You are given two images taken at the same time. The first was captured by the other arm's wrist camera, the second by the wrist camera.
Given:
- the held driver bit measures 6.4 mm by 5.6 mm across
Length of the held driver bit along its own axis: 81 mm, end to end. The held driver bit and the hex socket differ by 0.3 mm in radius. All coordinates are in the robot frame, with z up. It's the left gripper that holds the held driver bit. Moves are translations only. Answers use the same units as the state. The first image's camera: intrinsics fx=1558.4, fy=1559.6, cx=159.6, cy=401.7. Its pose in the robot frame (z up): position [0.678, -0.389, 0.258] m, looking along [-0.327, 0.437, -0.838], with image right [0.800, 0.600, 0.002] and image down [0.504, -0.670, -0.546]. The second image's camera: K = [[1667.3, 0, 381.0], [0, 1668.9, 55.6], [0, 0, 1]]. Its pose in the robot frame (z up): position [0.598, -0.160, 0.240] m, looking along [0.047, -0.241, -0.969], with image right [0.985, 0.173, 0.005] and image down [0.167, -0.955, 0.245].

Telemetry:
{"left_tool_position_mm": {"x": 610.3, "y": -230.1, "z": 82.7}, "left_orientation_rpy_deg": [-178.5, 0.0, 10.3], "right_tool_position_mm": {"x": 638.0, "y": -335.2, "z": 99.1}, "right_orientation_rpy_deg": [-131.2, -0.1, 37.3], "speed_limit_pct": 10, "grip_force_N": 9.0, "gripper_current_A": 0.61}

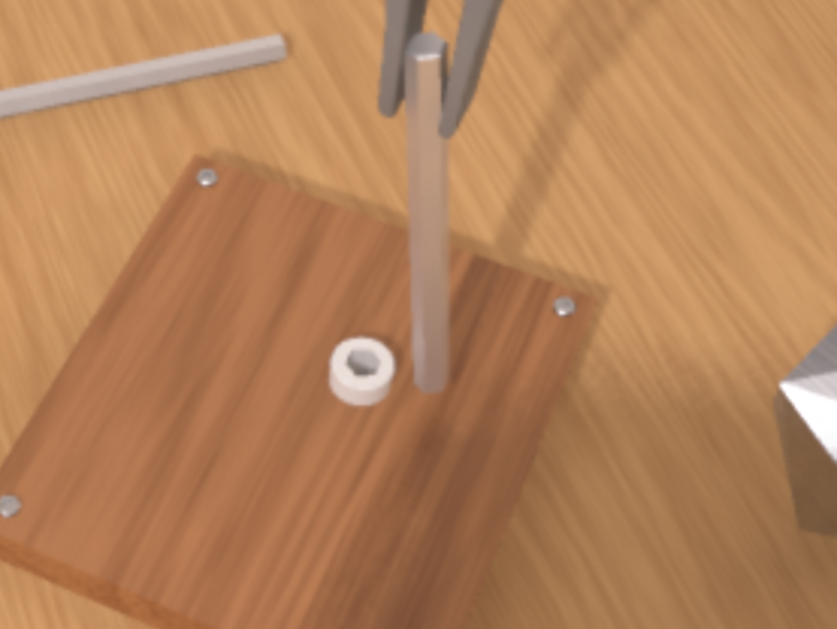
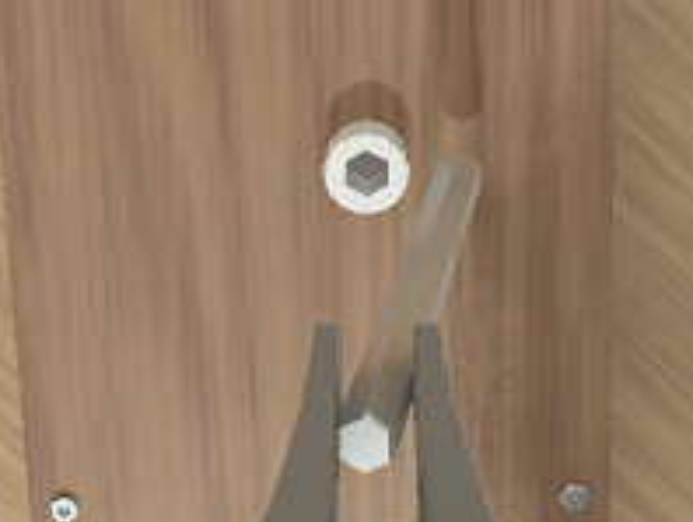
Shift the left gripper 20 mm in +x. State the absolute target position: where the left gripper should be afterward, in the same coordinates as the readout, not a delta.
{"x": 630.3, "y": -230.1, "z": 82.7}
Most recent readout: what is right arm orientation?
[-131.2, -0.1, 37.3]
